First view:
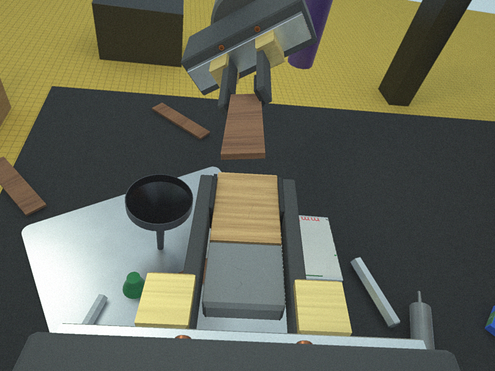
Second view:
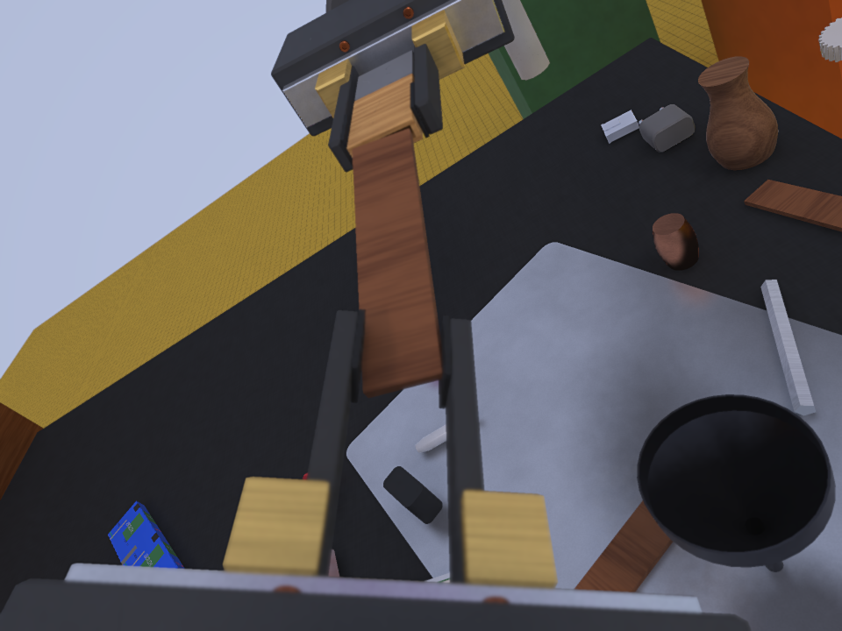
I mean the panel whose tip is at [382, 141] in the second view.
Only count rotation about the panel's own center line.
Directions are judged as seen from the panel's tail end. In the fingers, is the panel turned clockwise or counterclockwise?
Counterclockwise

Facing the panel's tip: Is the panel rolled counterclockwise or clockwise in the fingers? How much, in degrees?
24° clockwise

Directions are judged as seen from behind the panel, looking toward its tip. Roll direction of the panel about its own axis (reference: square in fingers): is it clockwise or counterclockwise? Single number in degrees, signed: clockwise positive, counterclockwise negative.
-24

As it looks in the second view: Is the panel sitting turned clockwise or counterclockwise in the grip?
Counterclockwise
